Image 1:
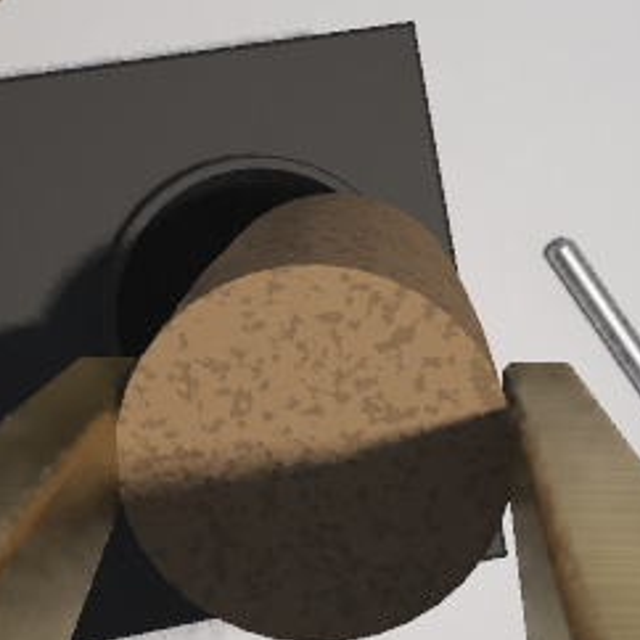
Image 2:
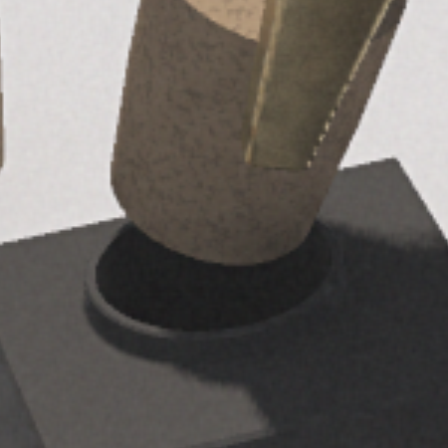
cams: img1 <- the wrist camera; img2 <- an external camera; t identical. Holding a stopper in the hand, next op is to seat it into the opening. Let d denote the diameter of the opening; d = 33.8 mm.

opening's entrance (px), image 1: (260,309)
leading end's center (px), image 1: (336,319)
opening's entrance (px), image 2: (213,265)
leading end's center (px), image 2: (212,193)
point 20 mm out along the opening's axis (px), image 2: (199,144)
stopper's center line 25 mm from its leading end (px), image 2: (253,59)
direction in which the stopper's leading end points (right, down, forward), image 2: [-0.28, 0.68, 0.67]
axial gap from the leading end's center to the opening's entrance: 7 mm
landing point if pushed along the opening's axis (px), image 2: (216,233)
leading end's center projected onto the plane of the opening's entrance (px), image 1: (328,319)
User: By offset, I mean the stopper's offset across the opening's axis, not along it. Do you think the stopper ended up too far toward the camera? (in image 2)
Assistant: No
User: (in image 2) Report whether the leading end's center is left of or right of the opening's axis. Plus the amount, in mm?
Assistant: right, 1 mm
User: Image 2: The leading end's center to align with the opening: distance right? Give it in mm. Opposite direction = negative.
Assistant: -1
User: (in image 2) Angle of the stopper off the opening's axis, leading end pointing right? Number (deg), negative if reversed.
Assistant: -18.1
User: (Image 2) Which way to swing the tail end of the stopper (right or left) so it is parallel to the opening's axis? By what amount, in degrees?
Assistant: left, 18.1°
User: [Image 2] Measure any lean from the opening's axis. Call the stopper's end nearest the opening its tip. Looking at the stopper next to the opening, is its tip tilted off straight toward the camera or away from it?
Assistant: Its tip is tilted off away from the camera.
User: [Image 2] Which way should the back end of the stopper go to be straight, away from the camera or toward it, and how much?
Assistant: Away from the camera, 10.2 degrees.
